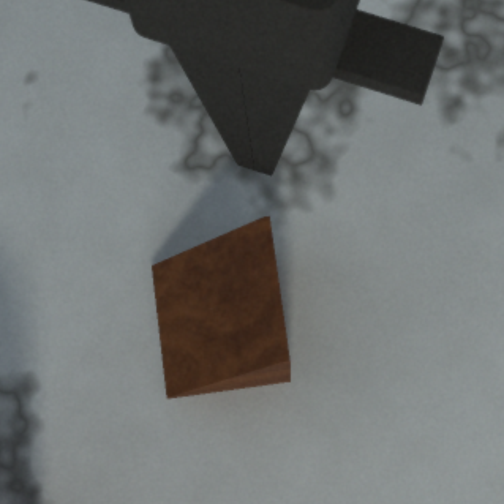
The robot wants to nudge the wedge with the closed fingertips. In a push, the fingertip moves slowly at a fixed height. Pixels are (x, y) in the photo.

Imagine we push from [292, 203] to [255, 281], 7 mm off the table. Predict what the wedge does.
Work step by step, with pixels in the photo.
In the photo, it goes mostly down.
The center of mass is at [236, 312]. Projected to the push's height, it's at [237, 317].
The push's line passes through the center of mass.
Pushing down, through the center of mass, slides it with almost no turn.
Answer: It slides along with almost no turn.
